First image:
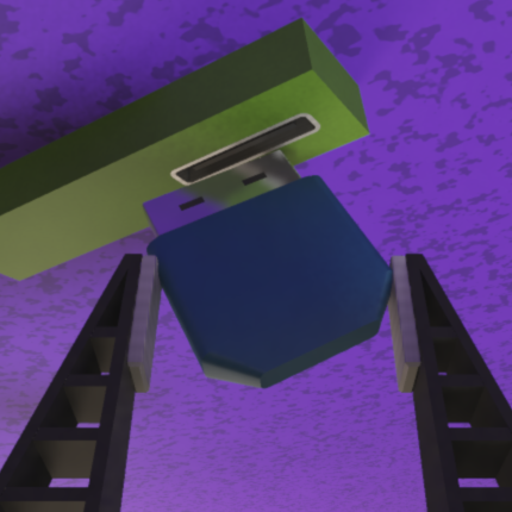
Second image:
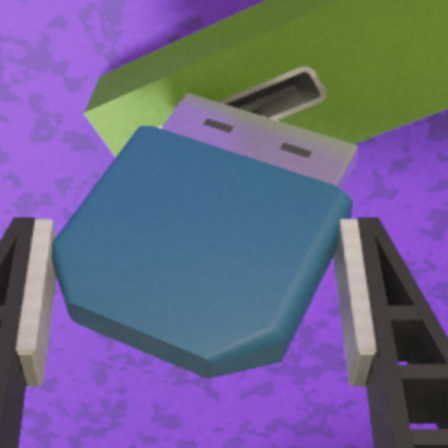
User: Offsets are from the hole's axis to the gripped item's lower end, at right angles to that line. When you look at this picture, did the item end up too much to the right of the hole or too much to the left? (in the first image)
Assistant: left

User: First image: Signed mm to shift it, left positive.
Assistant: -5.9 mm

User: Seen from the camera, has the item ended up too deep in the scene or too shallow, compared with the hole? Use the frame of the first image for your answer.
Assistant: Too deep

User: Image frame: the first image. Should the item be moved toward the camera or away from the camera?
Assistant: toward the camera

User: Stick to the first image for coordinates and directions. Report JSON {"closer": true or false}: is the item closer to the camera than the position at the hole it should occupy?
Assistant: {"closer": false}

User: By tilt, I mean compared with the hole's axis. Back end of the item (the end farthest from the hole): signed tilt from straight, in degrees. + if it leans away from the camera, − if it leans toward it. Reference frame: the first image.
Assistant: -12°

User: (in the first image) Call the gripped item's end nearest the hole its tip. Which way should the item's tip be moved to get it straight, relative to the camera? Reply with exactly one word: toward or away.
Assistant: toward

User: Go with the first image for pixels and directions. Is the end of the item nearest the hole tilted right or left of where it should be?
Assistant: left

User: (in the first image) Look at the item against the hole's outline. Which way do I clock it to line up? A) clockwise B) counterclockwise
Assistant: B
